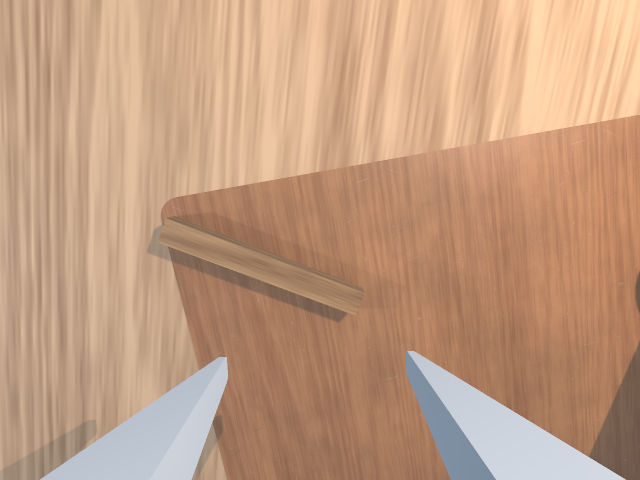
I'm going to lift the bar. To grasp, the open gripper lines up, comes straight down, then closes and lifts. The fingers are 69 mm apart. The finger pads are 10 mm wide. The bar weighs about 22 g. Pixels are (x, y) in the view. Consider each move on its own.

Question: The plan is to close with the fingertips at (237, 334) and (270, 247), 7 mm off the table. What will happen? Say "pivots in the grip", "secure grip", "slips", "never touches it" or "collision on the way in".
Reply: secure grip

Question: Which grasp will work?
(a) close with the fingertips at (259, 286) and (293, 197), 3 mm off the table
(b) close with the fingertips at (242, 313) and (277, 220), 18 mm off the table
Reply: (a)

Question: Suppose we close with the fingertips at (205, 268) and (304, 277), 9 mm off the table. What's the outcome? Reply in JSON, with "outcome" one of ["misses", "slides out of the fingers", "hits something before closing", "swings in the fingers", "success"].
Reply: {"outcome": "hits something before closing"}

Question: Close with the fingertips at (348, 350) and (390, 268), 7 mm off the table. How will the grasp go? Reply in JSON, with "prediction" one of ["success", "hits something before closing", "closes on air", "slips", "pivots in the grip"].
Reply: {"prediction": "closes on air"}

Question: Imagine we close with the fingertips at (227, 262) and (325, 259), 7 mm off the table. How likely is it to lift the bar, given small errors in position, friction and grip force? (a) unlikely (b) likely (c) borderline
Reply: a
